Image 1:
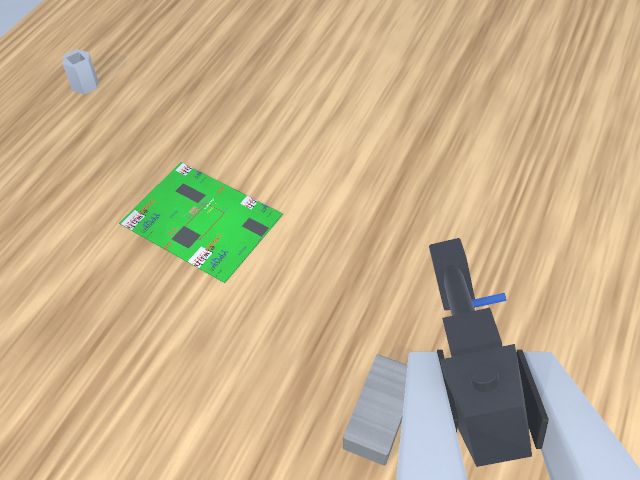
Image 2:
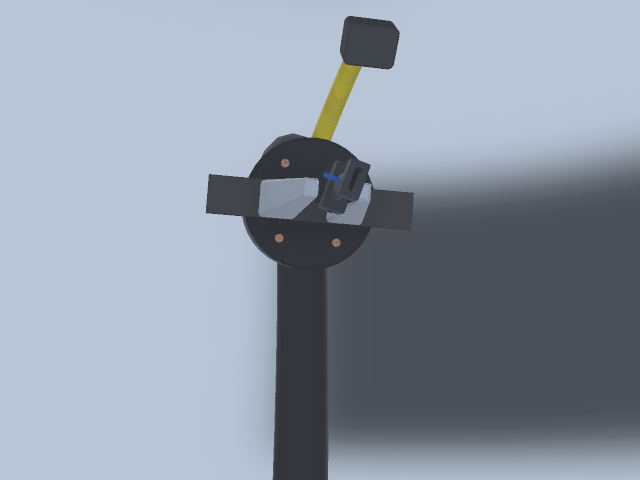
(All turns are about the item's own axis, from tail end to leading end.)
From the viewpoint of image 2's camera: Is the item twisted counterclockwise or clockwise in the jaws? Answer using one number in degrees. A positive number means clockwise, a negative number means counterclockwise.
16
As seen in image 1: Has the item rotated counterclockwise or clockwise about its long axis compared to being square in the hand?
counterclockwise
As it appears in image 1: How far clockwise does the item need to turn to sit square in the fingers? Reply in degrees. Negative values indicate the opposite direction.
16
